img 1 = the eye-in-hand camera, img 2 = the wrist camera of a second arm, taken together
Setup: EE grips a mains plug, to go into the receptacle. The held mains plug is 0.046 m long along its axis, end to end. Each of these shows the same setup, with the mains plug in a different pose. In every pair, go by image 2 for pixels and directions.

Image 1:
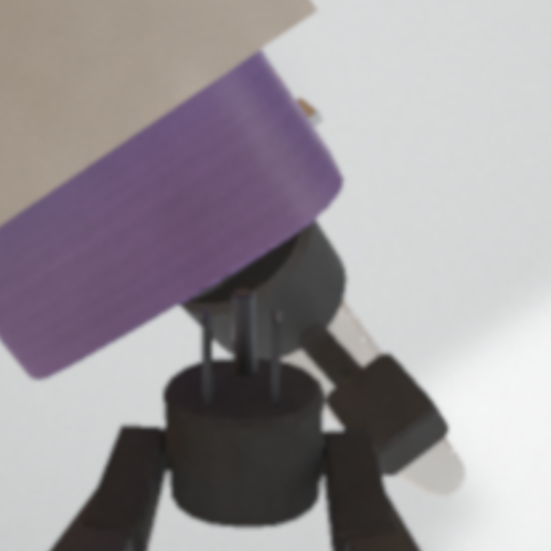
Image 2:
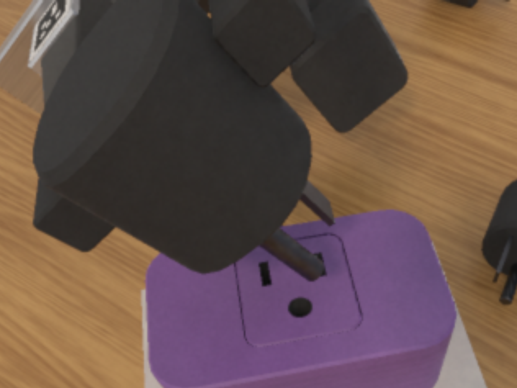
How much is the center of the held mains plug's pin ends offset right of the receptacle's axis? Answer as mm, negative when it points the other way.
+4.4
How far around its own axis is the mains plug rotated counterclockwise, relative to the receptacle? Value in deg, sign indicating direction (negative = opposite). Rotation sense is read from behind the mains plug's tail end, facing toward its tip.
0
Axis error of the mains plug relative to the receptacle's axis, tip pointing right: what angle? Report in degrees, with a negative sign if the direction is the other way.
+34
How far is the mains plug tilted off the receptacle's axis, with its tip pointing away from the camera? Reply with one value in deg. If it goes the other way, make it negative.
0
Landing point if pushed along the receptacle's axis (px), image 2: (315, 288)

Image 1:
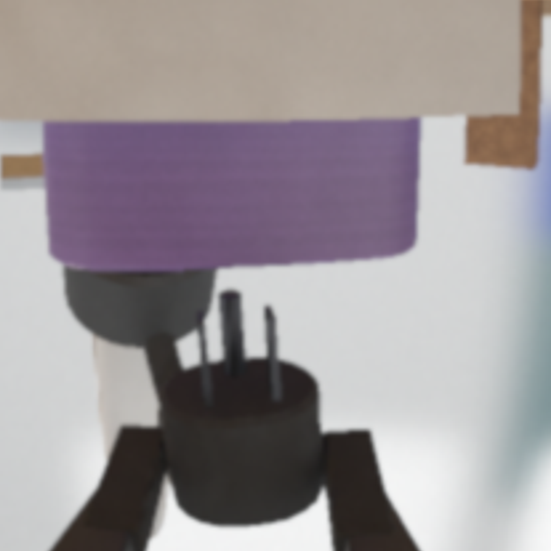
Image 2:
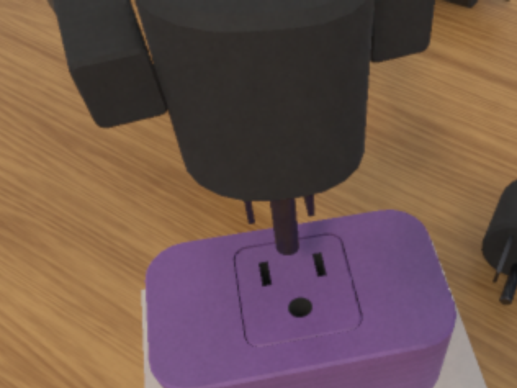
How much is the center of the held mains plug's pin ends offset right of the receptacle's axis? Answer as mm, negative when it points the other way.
-0.4
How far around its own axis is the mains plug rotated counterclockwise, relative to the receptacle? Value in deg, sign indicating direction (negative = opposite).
0
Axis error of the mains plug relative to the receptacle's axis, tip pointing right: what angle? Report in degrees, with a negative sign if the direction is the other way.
-3
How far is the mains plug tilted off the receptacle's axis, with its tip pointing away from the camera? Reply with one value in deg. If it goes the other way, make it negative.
-1
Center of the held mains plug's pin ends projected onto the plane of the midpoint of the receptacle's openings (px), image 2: (290, 264)

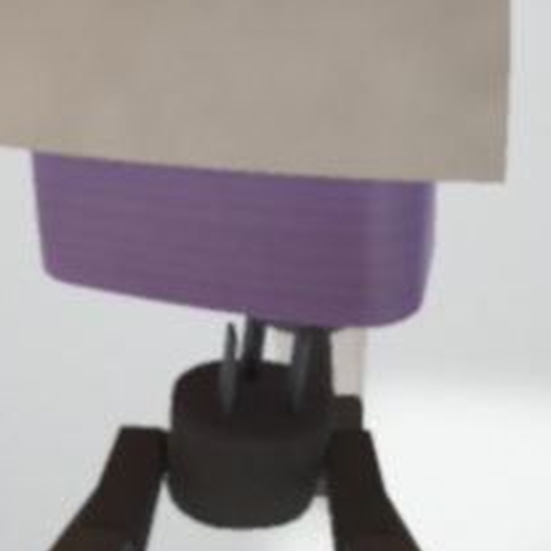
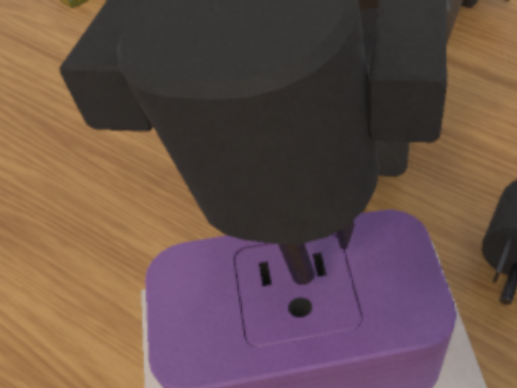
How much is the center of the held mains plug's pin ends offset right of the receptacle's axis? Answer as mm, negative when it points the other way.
+4.6
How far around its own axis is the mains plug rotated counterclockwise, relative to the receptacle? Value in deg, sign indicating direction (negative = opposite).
-27
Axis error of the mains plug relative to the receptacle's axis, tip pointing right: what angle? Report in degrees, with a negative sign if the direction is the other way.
+8
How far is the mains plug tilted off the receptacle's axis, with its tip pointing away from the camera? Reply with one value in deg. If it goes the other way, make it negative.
0
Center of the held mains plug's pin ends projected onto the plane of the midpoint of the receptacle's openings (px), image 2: (316, 285)

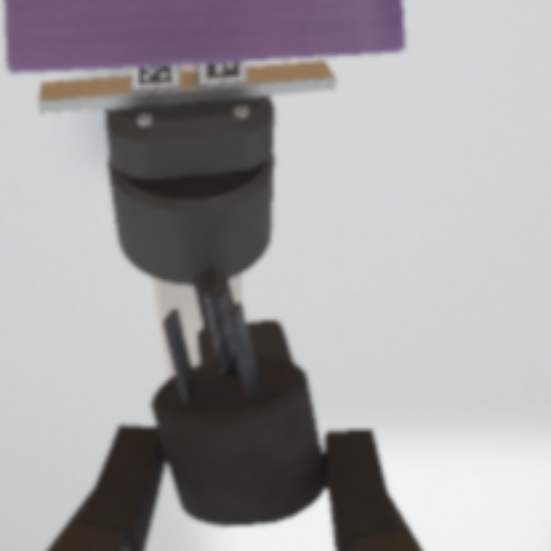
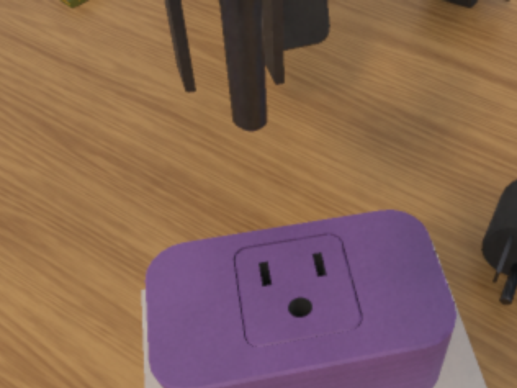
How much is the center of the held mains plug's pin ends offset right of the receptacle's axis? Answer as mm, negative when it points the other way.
-3.2
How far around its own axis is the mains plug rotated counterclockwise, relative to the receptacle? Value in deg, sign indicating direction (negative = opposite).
+8
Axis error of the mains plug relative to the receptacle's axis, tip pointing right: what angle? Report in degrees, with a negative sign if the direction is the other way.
-7
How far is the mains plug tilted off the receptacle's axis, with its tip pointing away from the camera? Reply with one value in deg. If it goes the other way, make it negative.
-2
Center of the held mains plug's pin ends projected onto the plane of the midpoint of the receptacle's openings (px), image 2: (283, 296)
